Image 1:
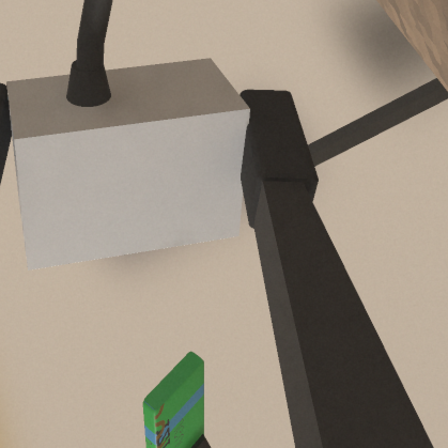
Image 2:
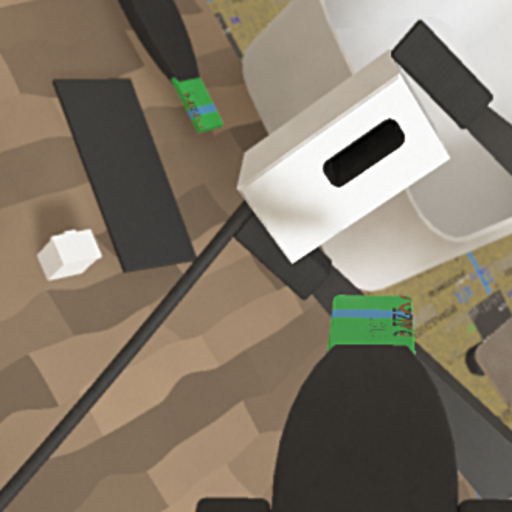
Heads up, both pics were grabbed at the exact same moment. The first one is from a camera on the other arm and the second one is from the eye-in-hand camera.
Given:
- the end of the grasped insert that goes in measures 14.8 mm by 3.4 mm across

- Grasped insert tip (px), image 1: [174, 379]
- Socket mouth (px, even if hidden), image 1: [94, 221]
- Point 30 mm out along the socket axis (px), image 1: [98, 331]
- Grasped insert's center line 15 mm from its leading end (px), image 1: [175, 426]
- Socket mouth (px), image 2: [363, 153]
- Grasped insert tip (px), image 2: [372, 303]
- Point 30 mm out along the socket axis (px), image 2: [371, 199]
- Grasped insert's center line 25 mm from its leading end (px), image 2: [370, 363]
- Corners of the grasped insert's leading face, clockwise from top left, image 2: [335, 295], [410, 295], [409, 311], [335, 311]
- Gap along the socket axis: 25.0 mm
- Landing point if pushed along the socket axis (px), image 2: [366, 256]
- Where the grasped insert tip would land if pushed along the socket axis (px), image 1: [177, 281]
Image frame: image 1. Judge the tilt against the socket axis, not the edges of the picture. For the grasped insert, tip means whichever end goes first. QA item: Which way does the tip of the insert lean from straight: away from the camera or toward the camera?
The tip leans 3° toward the camera.
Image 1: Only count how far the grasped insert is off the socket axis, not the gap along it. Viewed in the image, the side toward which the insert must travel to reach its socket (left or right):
Left
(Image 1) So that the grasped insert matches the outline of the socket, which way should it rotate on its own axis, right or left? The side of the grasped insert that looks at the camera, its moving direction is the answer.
Left
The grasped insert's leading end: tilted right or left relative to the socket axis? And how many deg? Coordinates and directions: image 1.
3° left
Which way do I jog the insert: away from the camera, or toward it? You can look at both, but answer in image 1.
away
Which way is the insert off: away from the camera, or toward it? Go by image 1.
toward
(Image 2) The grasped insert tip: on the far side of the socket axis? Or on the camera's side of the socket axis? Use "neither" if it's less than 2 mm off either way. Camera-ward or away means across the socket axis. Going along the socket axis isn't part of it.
Far side
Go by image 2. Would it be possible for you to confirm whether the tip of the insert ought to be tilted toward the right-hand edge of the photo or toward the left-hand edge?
It ought to be tilted toward the left-hand edge.
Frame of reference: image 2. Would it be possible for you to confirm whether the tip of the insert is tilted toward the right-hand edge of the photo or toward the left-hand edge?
It is tilted toward the right-hand edge.
